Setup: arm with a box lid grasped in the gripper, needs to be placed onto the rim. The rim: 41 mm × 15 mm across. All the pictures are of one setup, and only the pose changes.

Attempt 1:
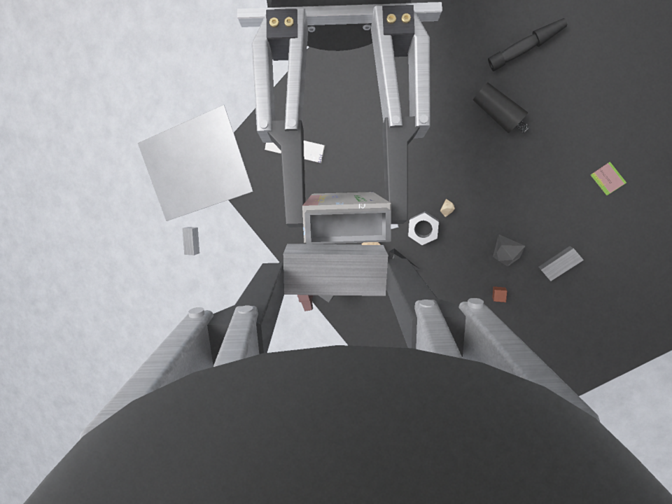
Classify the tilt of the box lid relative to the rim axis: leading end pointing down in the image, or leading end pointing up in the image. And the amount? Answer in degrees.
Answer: Up, 4.5 degrees
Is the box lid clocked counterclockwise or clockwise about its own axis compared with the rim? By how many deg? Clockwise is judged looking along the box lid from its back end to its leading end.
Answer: Clockwise, 2.8 degrees
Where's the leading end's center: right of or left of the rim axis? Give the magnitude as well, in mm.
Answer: Left, 6.3 mm
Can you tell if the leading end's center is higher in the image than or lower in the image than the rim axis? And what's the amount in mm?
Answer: Lower, 16.6 mm
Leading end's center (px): [335, 263]

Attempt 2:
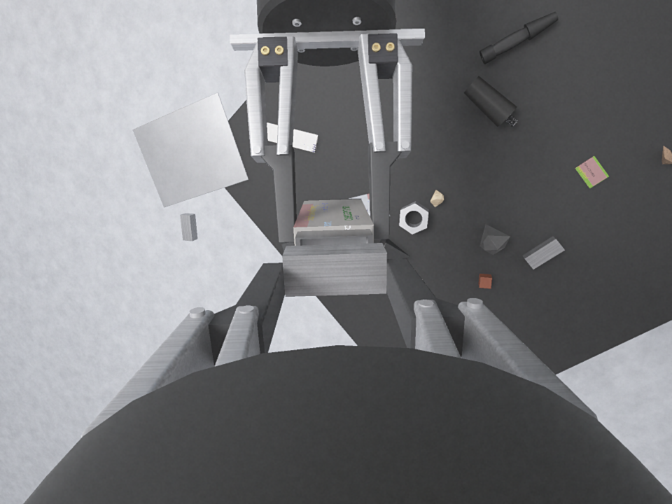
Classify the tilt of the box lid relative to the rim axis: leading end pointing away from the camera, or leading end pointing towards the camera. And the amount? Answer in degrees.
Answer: 0.0 degrees
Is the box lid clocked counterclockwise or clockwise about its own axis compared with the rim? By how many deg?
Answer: 0.0 degrees
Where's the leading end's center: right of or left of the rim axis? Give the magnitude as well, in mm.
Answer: 0.0 mm
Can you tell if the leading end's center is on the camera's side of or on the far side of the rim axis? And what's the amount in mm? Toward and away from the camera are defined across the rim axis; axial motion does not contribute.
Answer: 0.0 mm
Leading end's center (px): [334, 263]

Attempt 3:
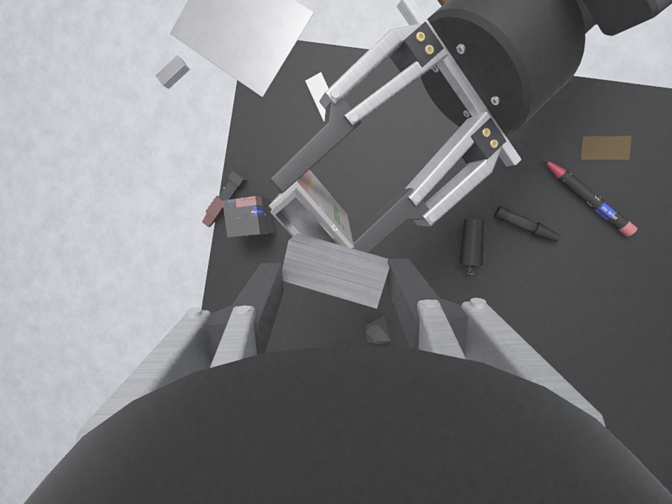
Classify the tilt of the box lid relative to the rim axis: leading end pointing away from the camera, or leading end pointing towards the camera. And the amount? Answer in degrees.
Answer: Away, 1.9 degrees
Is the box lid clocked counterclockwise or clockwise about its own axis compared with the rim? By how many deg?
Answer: Counterclockwise, 35.9 degrees
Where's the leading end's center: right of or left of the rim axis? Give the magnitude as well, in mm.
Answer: Right, 14.0 mm
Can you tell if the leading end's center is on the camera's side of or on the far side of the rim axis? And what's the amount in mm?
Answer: Far side, 12.5 mm
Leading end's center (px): [338, 264]
